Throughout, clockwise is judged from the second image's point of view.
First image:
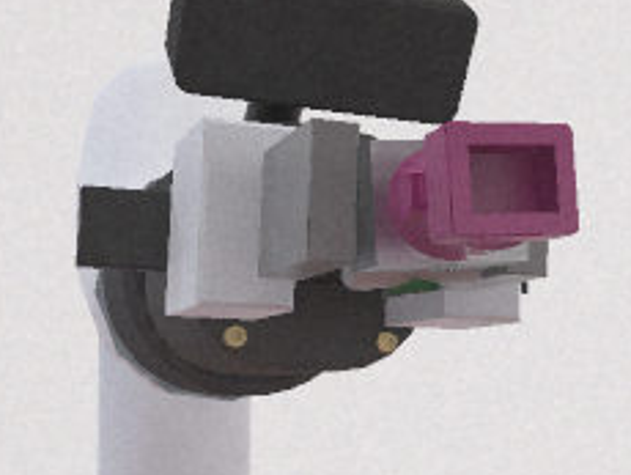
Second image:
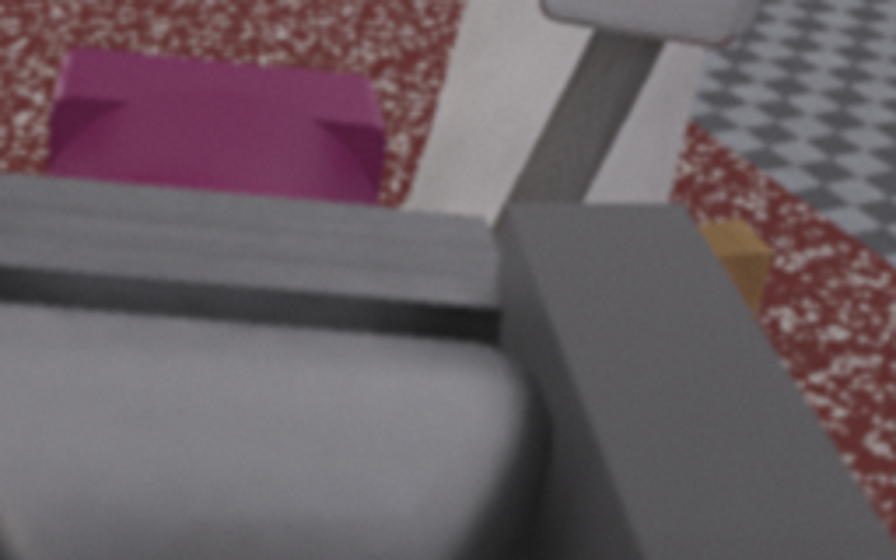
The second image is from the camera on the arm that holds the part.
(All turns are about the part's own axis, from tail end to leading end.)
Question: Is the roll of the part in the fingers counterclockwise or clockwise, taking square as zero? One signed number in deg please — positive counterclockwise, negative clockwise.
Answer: -6
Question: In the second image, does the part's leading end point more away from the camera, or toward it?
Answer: Away
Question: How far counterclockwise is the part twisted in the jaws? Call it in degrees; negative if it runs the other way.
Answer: -6
